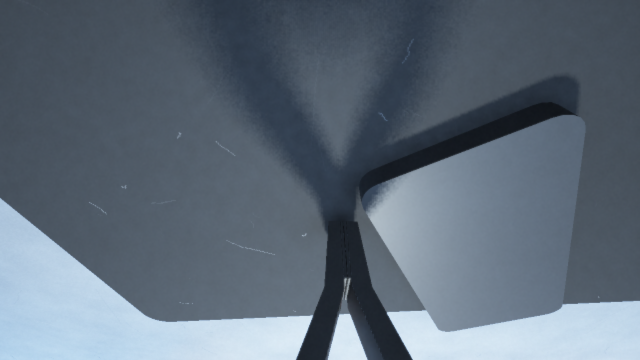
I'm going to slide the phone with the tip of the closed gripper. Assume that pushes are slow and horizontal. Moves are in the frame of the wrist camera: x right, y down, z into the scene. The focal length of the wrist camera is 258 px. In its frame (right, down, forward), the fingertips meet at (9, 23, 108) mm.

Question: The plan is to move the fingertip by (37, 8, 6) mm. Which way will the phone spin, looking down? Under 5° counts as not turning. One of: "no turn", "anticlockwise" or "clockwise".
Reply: clockwise
